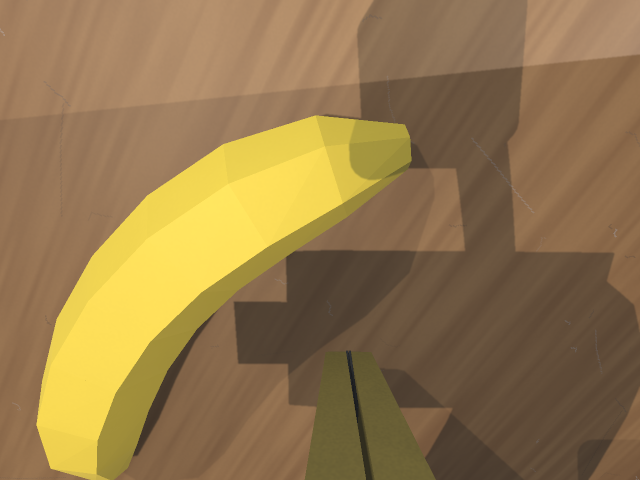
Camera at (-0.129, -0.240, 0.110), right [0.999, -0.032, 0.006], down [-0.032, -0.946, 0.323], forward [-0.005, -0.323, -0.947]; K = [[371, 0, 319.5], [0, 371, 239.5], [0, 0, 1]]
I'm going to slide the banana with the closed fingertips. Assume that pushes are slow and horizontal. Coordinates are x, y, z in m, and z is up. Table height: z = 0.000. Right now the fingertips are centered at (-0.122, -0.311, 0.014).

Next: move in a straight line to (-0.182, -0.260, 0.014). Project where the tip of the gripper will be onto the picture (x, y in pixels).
(118, 201)

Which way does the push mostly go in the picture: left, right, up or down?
left

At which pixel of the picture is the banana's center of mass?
(168, 305)

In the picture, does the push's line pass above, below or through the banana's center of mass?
Above it

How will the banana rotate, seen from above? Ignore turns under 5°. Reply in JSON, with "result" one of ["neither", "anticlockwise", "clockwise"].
{"result": "anticlockwise"}

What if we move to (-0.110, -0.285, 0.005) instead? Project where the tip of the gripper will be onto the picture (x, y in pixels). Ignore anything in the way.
(381, 267)
